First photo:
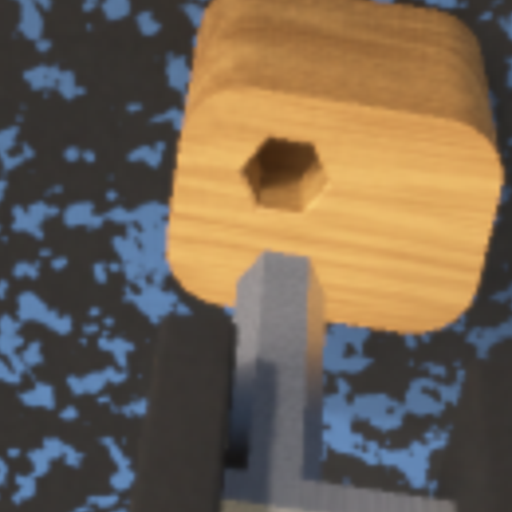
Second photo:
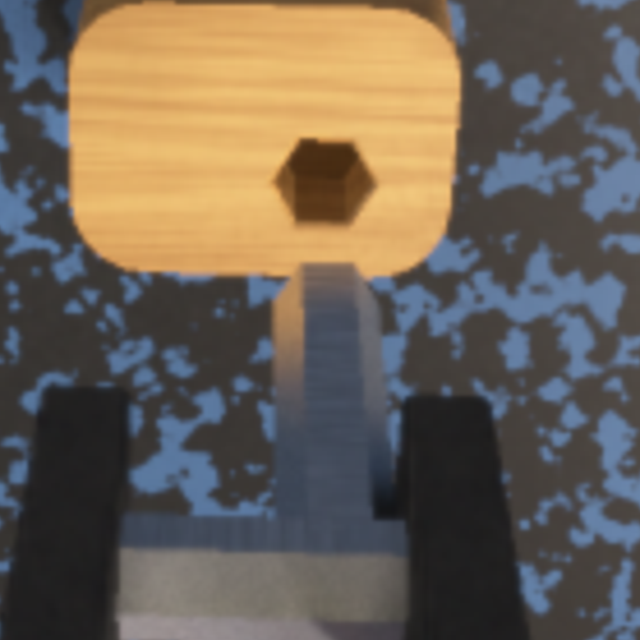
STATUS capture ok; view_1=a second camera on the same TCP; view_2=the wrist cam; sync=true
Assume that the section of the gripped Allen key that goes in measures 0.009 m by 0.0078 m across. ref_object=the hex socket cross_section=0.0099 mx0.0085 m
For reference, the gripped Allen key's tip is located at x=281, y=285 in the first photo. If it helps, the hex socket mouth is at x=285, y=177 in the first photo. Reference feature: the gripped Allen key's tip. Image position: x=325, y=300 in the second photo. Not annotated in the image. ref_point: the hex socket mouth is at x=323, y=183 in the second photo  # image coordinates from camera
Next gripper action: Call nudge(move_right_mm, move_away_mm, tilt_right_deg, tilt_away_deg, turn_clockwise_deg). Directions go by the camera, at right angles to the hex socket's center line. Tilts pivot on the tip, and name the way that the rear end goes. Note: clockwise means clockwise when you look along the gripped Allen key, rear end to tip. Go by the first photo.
nudge(-0.1, -0.3, 0, 0, 0)
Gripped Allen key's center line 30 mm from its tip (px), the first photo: x=271, y=443
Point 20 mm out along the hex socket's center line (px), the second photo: x=326, y=276
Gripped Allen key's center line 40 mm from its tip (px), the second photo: x=337, y=556
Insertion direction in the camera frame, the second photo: [0.03, -0.56, 0.82]
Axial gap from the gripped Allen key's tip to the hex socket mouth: 25.4 mm
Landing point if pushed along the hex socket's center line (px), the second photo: x=321, y=180
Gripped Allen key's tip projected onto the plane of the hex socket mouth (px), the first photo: x=286, y=180

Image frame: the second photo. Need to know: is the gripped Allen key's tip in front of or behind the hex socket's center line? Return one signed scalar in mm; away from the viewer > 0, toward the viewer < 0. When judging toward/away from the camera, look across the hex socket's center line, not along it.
-0.3

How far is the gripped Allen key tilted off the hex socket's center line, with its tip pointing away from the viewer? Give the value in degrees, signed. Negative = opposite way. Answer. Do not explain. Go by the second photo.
0
